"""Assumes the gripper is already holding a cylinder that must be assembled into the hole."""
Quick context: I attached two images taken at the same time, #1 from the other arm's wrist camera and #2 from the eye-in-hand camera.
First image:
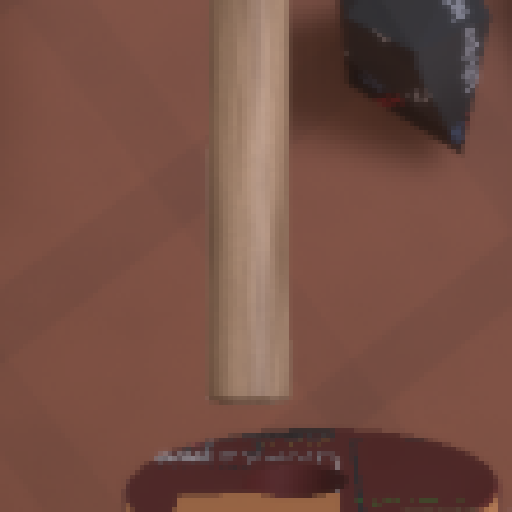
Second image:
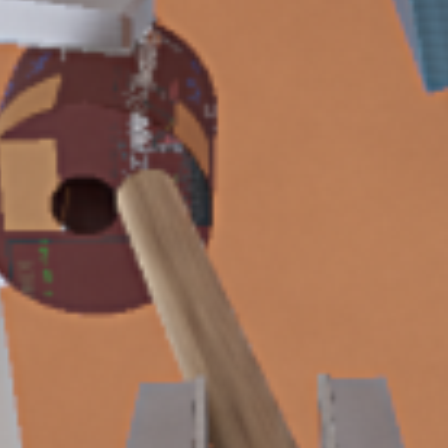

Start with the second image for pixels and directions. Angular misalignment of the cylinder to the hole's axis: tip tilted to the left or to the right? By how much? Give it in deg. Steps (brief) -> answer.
Tip at (146, 194)
50 mm back along its center line: (240, 416)
If it were straight, that would be at (116, 425)
The difference has a component of 121.4 px to the right
At about 8.75 px/mm, that's 121.4 / 8.75 = 13.9 mm
Its back end leans asin(13.9 / 50) = 16° that way, so its tip points to the left
Answer: 16 degrees left

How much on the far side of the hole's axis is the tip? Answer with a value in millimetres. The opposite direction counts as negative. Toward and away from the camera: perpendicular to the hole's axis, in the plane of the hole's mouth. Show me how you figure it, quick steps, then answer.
The second image: tip at (146, 194), hole at (84, 205)
The first image: tip at (248, 403), hole at (296, 481)
Let g be the gap along the axis, d the offset away from the second image's camera, and s the offset to the right in the second image
s ≈ 8.8 mm
In the second image it looks -3.3 mm out along the axis: 0.53 g + 0.85 d - 0.03 s = -3.3
In the first image it looks 8.2 mm out along the axis: 0.95 g - 0.06 d + 0.29 s = 8.2
Solving: g = 5.5 mm, d = -7.0 mm
Answer: -7.0
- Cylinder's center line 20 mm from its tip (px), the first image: (248, 217)
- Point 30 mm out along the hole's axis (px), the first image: (289, 182)
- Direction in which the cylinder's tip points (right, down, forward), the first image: [0.00, 0.98, -0.21]
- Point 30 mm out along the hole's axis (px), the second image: (59, 326)
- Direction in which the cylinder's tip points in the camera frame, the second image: [-0.29, -0.34, 0.89]
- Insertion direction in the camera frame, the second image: [-0.01, -0.35, 0.94]
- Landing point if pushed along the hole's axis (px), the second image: (148, 175)
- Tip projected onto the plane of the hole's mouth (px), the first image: (249, 453)
